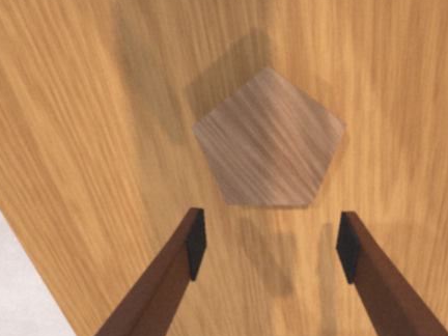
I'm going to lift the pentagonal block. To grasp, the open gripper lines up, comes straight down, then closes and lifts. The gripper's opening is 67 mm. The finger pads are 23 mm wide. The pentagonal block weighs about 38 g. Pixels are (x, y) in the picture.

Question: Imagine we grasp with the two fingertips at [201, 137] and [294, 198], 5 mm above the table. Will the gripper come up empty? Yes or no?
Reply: Yes
